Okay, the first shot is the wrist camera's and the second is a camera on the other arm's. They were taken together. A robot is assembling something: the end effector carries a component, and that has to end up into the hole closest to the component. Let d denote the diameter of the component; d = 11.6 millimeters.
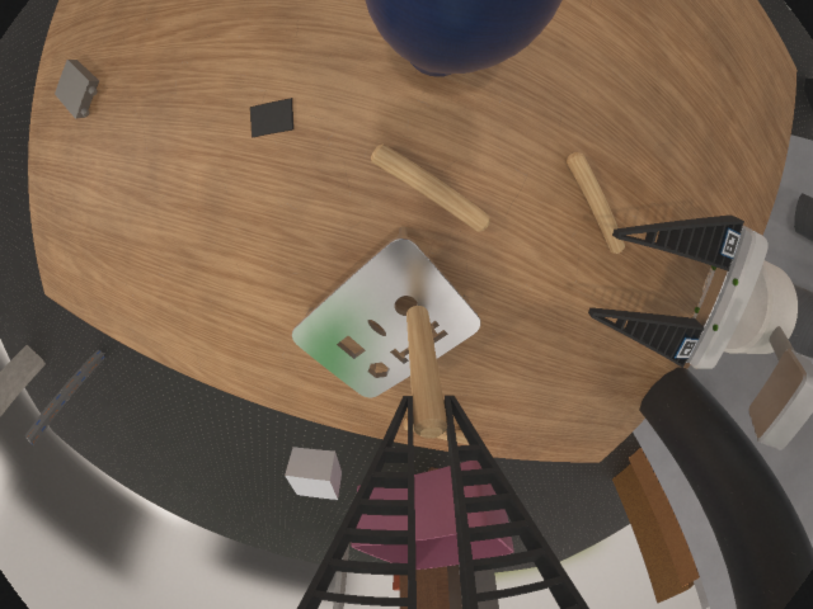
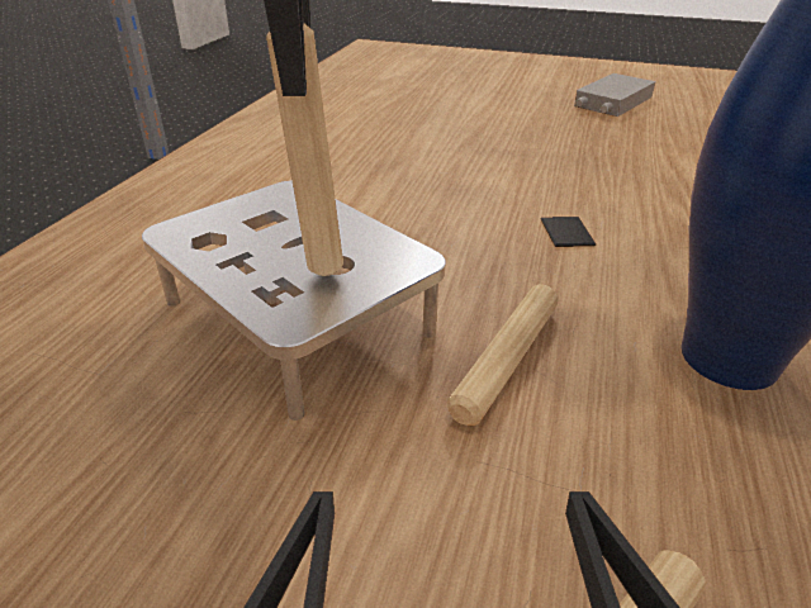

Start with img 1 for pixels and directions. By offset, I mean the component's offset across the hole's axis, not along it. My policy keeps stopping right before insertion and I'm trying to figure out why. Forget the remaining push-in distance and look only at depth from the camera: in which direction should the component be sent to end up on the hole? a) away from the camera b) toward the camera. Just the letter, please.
b
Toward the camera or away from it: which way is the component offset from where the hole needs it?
Away
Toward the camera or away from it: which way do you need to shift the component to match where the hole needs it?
Toward
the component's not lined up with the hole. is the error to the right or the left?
to the right
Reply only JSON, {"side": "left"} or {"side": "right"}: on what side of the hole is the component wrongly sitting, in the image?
{"side": "right"}
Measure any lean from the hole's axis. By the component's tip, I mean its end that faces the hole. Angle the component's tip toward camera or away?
away
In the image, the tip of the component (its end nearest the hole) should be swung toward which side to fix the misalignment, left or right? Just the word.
right
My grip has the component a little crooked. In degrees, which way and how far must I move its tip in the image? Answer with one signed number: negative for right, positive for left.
-2.1°
